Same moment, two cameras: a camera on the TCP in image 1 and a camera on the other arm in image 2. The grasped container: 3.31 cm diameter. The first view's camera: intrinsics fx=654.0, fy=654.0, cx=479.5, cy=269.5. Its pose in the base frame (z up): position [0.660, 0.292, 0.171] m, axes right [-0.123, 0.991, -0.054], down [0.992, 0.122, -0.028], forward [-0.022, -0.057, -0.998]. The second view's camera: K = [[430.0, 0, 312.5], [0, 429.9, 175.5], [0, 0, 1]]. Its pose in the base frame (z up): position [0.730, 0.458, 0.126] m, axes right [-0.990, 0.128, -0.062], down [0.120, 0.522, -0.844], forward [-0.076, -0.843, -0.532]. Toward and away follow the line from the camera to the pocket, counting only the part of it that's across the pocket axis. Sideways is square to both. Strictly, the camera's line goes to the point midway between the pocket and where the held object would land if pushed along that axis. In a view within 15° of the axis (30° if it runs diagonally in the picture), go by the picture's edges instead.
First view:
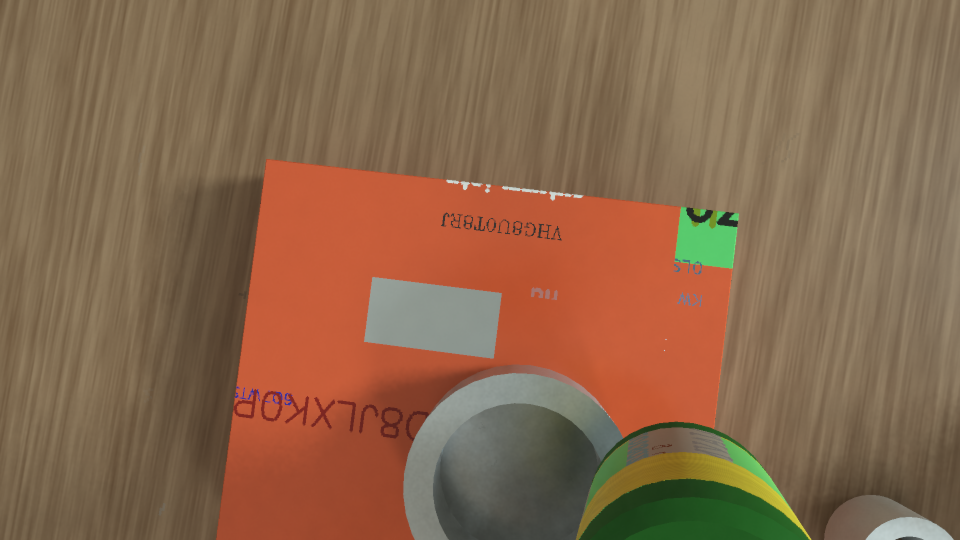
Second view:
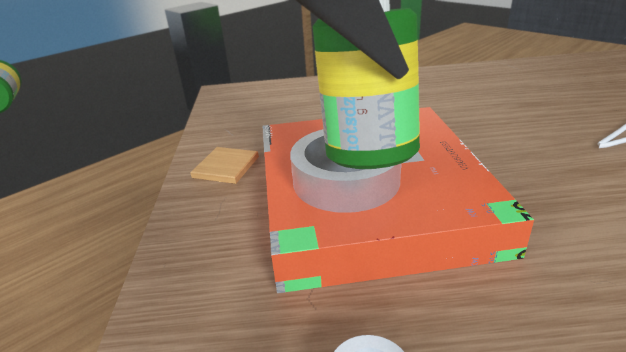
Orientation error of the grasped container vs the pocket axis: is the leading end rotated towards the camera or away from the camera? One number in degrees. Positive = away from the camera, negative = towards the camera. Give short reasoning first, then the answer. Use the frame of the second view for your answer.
Leading end at (372, 154)
30 mm back along its center line: (366, 69)
If it were straight, that would be at (373, 73)
The difference has a component of 5.5 px away from the camera
At about 1.01 px/mm, that's 5.5 / 1.01 = 5.4 mm
Its back end leans asin(5.4 / 30) = 10° that way, so its leading end points towards the camera
So: -10

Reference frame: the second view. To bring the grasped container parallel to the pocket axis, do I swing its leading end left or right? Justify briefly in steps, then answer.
Leading end at (372, 154)
30 mm back along its center line: (366, 69)
If it were straight, that would be at (373, 73)
The difference has a component of 6.1 px left
At about 3.08 px/mm, that's 6.1 / 3.08 = 2.0 mm
Its back end leans asin(2.0 / 30) = 4° that way, so its leading end points right
So: Left

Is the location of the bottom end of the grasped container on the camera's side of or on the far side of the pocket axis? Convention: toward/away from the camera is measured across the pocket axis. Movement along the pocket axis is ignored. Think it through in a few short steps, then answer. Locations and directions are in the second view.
The second view: leading end at (372, 154), pocket at (345, 150)
The first view: leading end at (681, 511), pocket at (519, 490)
Let g be the gap along the axis, d the offset away from the second view's camera, and s the offset to the right in the second view
s ≈ 10.5 mm
In the second view it looks -1.6 mm out along the axis: 0.87 g + 0.48 d - 0.02 s = -1.6
In the first view it looks 29.3 mm across the axis (right is positive): -0.94 d + 0.35 s = 29.3
Solving: g = 13.4 mm, d = -27.3 mm
So: Camera's side

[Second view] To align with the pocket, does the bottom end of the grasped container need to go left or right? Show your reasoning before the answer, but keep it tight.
Leading end at (372, 154), pocket at (345, 150)
Gap along the axis ≈ 13.5 mm
Pushed straight in, it lands at (372, 185)
Its miss has a component of 26.2 px right
Scale that way ≈ 2.49 px/mm
Offset = 26.2 / 2.49 = 10.5 mm
So: Left

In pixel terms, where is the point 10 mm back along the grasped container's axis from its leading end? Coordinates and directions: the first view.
(684, 531)

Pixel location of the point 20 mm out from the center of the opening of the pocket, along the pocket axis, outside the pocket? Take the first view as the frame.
(519, 525)

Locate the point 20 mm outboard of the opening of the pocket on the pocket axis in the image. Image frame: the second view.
(344, 107)

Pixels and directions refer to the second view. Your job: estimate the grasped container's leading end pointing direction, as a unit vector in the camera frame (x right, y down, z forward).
[0.11, 0.92, 0.36]

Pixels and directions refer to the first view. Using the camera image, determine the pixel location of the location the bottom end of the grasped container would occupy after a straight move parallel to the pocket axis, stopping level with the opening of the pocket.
(664, 488)

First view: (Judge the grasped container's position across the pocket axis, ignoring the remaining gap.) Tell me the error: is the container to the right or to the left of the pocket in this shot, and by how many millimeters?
To the right, 27.7 millimeters

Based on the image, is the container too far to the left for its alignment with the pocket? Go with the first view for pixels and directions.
No
